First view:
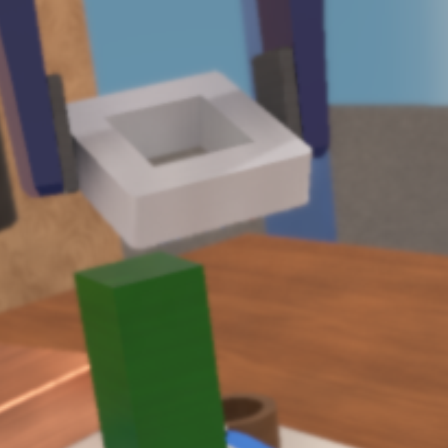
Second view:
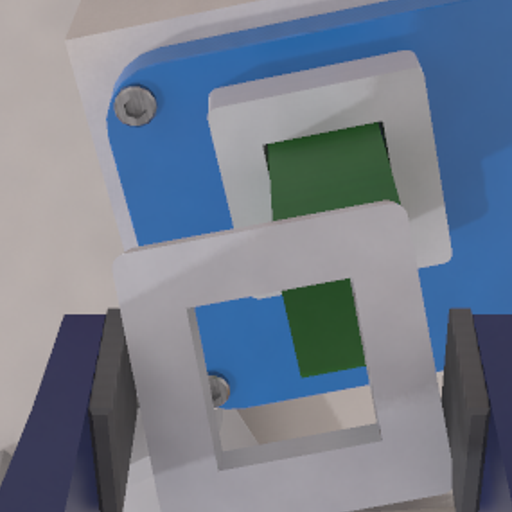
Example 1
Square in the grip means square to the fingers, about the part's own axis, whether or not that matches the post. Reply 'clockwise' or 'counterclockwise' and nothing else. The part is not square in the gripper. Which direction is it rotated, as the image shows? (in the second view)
counterclockwise
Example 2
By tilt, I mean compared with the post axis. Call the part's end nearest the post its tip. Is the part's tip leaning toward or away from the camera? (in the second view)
It's leaning away from the camera.
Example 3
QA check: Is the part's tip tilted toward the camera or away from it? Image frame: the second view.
The tip is tilted 21° away from the camera.
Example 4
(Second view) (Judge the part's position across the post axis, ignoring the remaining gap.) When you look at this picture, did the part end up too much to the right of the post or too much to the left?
left
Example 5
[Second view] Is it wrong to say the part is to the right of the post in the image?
Yes
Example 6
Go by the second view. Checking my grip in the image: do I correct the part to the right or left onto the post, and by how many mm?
Right, 8.8 mm
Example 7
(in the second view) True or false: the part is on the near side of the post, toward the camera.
True
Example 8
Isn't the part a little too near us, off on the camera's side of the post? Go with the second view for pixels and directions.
Yes
